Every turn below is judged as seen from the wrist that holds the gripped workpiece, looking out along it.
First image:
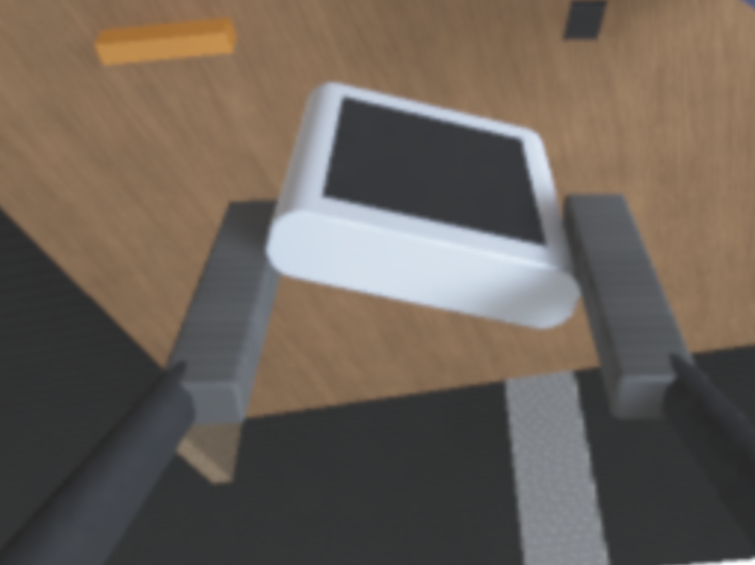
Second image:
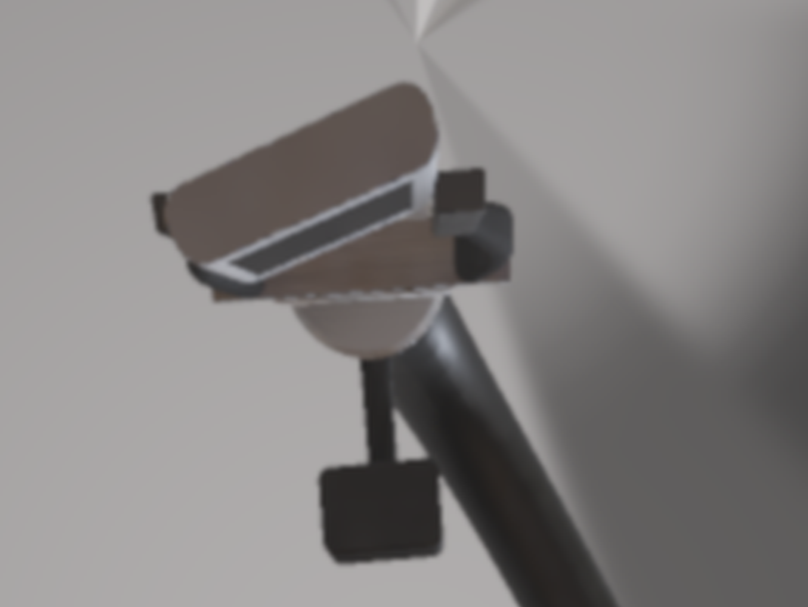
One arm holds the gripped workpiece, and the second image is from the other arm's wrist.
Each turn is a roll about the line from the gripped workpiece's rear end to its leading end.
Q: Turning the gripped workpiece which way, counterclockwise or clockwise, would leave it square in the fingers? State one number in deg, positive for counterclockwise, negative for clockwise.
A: +17
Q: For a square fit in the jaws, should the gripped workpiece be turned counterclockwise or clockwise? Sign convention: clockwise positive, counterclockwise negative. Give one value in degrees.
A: -17
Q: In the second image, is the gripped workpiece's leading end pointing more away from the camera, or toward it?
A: toward
